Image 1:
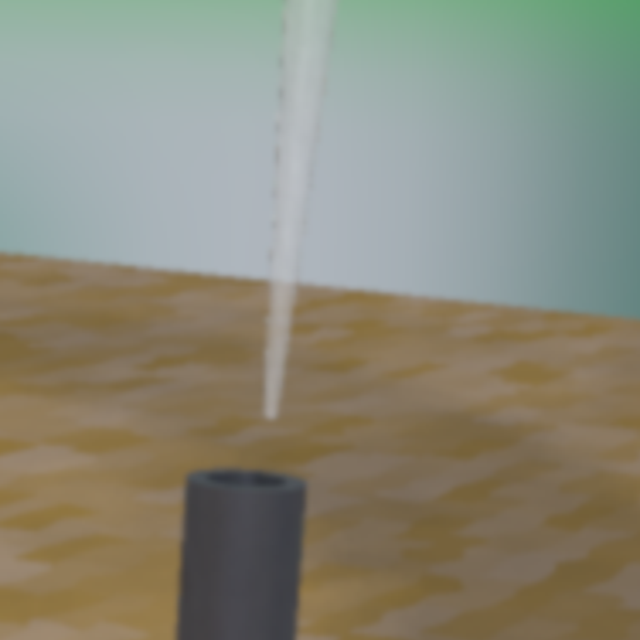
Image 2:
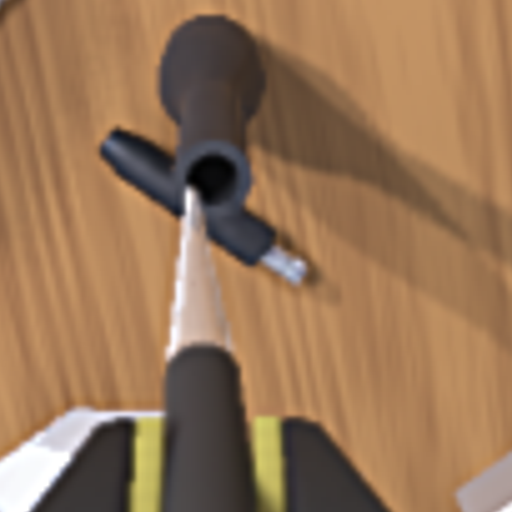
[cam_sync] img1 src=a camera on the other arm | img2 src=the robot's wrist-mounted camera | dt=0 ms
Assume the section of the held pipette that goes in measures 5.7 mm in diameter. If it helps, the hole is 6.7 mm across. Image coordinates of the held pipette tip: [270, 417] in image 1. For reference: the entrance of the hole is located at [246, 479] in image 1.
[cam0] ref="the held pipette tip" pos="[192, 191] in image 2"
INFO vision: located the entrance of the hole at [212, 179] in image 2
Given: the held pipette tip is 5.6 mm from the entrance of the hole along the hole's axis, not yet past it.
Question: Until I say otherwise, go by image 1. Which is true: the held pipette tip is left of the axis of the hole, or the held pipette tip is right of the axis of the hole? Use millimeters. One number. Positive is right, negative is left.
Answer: 1.6

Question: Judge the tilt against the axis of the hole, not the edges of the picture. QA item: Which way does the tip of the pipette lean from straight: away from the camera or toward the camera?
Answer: The tip leans 3.4° toward the camera.

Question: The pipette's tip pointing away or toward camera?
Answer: toward

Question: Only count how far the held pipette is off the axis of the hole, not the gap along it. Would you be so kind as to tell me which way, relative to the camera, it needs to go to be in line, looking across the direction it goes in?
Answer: Away from the camera

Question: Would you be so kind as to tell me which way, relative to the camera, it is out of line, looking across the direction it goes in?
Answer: Toward the camera

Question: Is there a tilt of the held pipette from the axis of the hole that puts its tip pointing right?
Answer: no
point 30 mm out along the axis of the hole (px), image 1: [270, 112]
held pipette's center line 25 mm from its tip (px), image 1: [300, 107]
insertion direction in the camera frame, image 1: [-0.04, 0.98, 0.20]
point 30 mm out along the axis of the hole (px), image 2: [213, 248]
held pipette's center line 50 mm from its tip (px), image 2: [202, 377]
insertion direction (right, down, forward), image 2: [0.00, -0.16, 0.99]
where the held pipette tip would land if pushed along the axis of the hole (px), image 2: [192, 180]
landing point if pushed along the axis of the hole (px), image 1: [265, 485]
